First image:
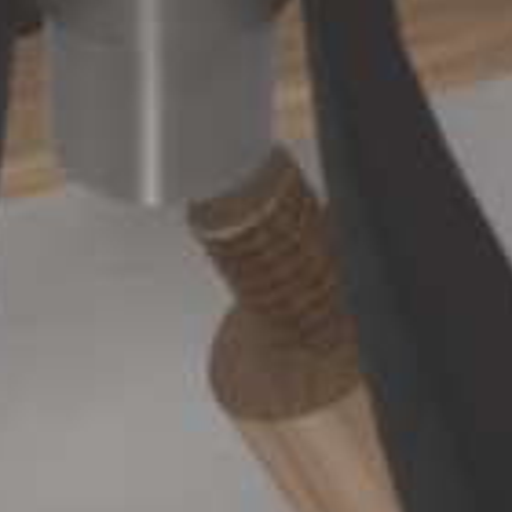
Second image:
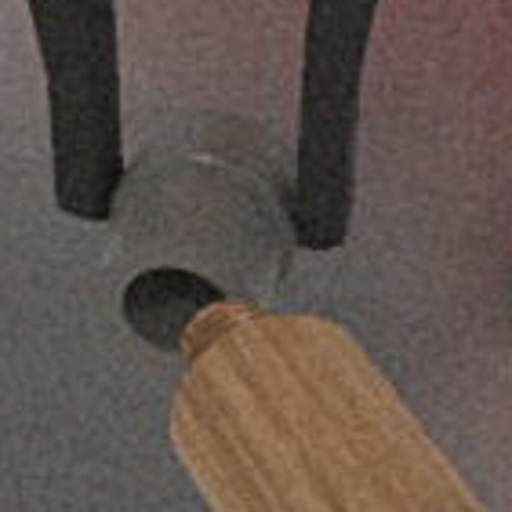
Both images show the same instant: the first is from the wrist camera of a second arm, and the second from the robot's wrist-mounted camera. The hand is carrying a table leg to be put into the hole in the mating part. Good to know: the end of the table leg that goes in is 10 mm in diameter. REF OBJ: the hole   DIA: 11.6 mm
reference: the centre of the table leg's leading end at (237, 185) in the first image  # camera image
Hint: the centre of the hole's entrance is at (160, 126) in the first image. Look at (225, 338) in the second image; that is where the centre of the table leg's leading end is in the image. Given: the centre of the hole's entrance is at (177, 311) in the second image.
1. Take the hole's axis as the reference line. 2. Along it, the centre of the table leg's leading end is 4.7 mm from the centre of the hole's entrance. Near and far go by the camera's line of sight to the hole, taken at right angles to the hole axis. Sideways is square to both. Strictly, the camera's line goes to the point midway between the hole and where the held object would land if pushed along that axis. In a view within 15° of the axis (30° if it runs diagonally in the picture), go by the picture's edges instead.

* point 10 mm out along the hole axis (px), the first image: (160, 231)
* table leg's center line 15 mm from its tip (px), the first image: (332, 334)
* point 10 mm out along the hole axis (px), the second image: (156, 371)
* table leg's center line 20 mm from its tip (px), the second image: (299, 443)
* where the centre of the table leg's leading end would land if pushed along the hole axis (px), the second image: (234, 310)
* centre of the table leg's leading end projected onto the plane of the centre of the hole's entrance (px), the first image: (238, 135)
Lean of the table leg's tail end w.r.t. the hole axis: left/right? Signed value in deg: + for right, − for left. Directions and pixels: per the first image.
+31
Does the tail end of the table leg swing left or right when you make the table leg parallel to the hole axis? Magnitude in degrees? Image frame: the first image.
31 degrees left
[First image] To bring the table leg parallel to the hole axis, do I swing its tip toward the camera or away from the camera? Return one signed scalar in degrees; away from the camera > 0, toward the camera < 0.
-7
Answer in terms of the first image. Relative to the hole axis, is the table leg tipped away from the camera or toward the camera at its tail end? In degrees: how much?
7 degrees toward
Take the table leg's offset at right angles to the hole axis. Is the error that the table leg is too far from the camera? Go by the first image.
No
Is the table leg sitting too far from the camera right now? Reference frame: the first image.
No
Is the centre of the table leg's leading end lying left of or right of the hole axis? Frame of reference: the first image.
right
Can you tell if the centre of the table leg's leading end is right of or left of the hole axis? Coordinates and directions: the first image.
right
